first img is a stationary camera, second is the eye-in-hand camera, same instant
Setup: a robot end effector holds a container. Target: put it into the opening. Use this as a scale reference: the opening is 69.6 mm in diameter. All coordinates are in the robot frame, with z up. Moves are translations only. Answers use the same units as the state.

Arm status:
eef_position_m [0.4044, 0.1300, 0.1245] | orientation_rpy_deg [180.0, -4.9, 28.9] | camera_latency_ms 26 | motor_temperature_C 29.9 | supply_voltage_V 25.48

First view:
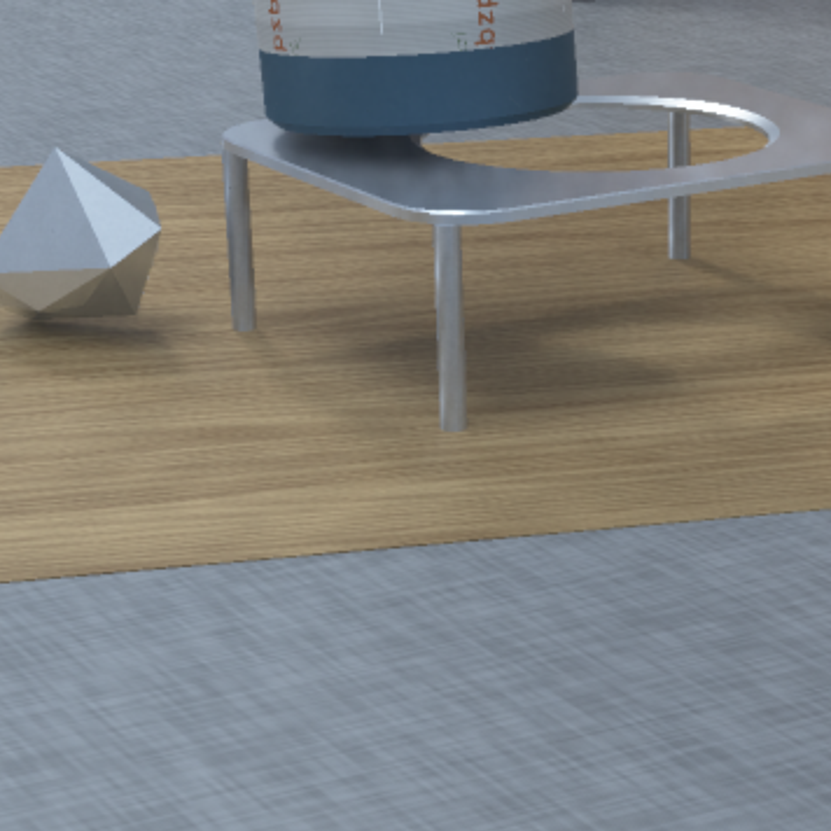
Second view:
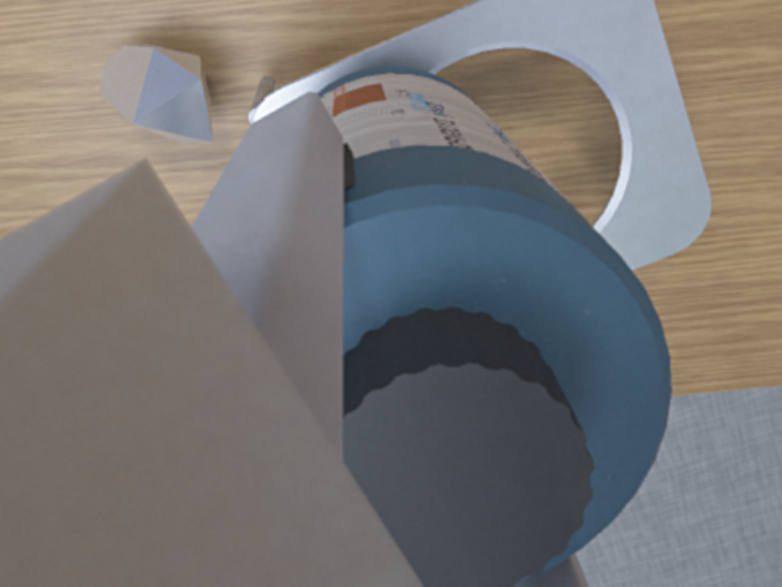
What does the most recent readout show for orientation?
[180.0, -4.9, 28.9]

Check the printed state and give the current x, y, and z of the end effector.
[0.4044, 0.1300, 0.1245]
